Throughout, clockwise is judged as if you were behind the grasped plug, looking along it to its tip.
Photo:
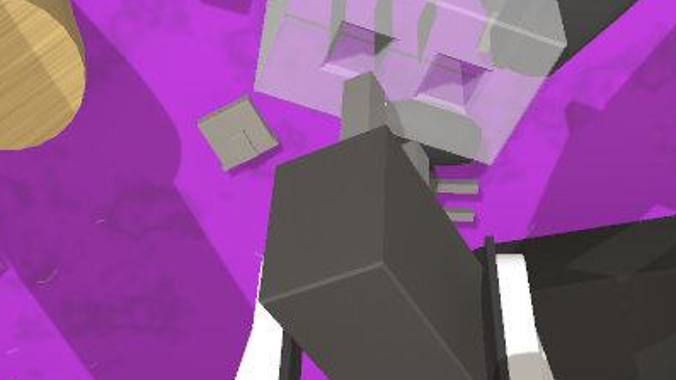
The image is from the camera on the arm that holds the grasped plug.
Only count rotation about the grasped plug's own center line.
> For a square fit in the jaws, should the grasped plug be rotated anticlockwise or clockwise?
Clockwise
